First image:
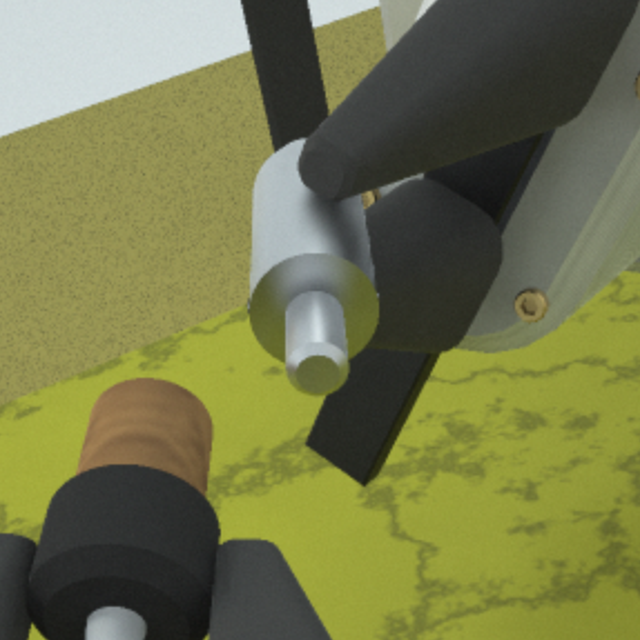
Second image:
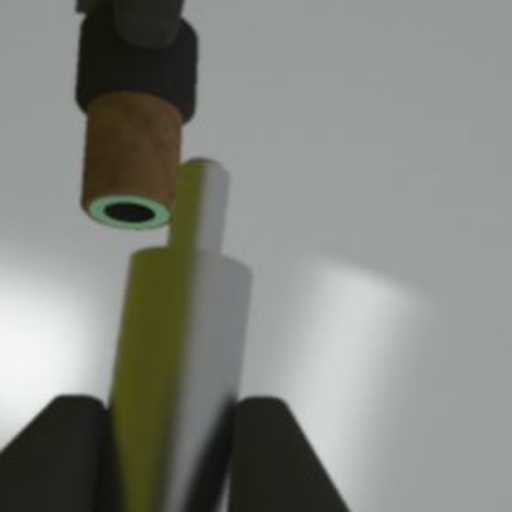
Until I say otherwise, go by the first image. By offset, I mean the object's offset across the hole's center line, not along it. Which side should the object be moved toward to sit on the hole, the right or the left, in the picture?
left

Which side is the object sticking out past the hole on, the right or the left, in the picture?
right

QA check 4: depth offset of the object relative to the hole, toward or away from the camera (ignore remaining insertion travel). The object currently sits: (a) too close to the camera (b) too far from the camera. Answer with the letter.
a

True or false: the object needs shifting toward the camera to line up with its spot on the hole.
False

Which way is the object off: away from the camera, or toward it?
toward

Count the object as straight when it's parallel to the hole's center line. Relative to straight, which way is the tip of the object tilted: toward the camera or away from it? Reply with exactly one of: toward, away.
toward

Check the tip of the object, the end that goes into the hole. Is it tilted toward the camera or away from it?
Toward the camera
